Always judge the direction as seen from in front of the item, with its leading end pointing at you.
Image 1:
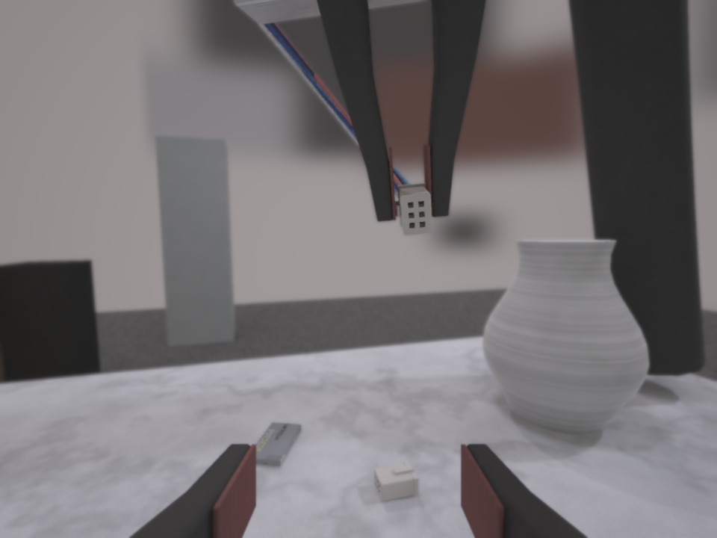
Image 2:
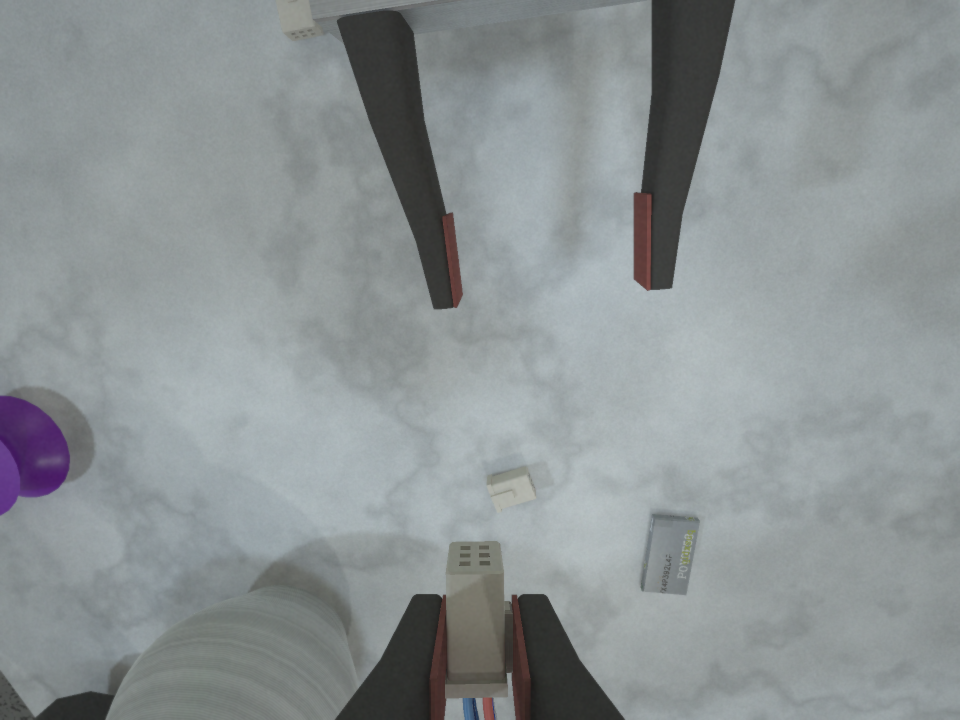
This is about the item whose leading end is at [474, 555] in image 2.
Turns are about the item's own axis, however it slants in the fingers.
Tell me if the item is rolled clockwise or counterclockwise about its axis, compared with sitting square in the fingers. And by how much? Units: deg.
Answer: 1° counterclockwise
